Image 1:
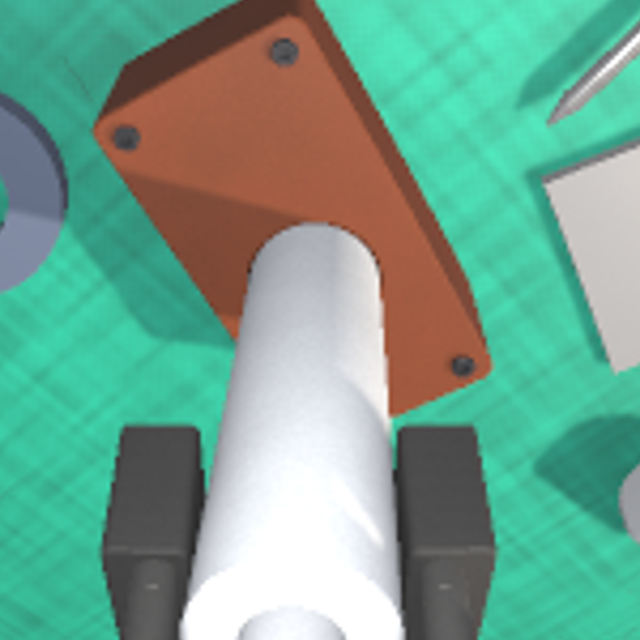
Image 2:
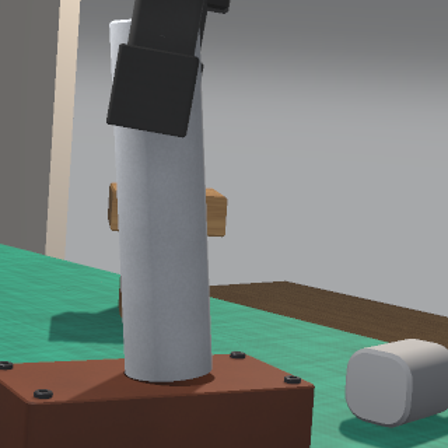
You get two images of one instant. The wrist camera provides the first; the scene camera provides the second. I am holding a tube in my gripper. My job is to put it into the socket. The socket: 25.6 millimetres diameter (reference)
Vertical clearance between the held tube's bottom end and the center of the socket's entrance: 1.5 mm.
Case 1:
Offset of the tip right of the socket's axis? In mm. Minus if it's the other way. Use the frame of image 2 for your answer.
-0.2
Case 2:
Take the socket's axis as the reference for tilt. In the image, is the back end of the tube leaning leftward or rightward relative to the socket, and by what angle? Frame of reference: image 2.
Leftward, 6.0°
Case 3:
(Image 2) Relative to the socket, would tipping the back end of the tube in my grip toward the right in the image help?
Yes
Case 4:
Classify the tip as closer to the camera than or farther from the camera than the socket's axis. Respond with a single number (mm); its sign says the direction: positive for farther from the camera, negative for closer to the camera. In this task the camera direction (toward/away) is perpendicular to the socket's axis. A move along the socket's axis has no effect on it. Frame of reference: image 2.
0.0
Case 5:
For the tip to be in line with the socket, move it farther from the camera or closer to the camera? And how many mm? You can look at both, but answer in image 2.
0.0 mm
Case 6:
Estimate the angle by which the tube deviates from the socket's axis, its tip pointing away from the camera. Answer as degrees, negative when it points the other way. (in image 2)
1.9
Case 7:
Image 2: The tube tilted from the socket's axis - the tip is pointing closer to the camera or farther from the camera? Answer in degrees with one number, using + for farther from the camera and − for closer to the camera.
1.9
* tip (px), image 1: (314, 284)
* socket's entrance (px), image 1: (314, 281)
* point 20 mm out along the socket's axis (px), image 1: (315, 338)
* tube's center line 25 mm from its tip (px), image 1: (310, 344)
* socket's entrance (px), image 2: (169, 375)
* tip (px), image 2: (168, 369)
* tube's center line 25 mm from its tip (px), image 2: (165, 281)
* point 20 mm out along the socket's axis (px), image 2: (173, 304)
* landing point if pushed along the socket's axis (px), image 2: (168, 375)
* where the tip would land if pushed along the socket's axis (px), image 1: (314, 280)
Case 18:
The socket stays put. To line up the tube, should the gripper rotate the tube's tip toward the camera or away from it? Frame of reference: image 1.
Rotate the tip 6.0° toward the camera.
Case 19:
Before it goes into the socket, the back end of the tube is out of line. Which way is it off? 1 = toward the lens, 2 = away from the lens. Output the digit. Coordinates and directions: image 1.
1
